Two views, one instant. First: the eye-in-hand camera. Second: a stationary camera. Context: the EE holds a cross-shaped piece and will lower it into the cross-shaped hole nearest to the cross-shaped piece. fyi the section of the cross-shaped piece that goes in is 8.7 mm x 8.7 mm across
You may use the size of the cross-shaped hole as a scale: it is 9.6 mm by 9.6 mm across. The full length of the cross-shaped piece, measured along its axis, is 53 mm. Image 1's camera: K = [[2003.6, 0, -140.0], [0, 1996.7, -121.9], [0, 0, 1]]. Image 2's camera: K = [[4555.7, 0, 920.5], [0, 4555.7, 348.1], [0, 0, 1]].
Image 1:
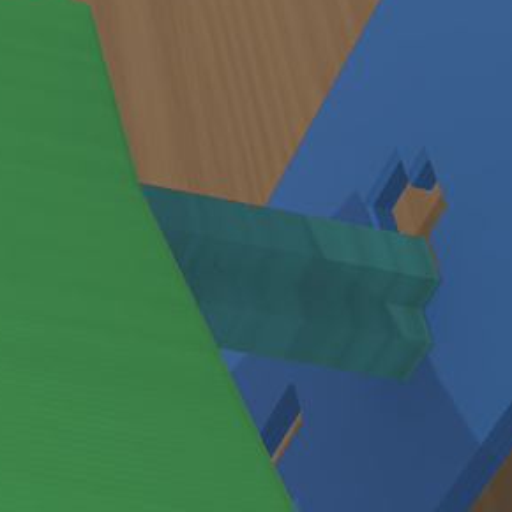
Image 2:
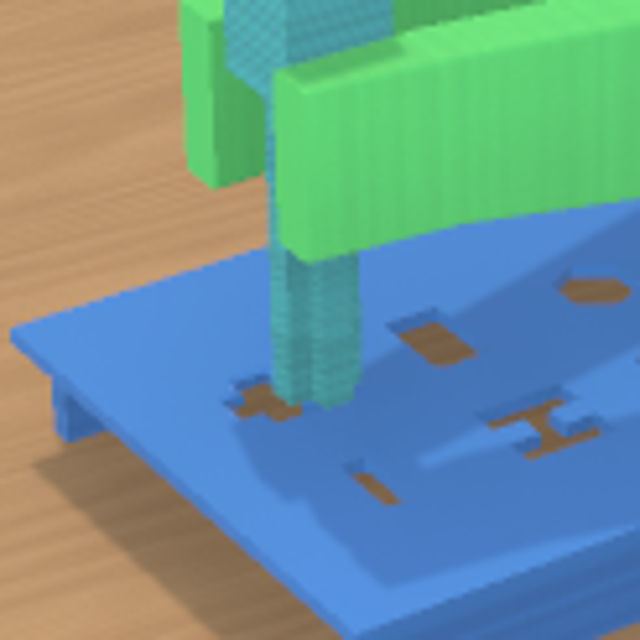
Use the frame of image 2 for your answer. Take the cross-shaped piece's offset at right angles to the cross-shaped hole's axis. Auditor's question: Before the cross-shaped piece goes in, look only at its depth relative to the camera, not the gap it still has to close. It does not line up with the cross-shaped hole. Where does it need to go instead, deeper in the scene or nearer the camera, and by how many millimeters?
Nearer the camera, 1 mm
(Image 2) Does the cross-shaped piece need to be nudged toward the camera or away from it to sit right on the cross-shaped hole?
Toward it
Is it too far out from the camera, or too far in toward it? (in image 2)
Too far out from the camera, 1 mm.
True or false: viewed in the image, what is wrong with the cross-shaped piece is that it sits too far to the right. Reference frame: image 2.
True
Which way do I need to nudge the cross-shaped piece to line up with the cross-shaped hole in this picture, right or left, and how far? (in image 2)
Left, 5 mm
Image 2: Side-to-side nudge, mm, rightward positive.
-5 mm
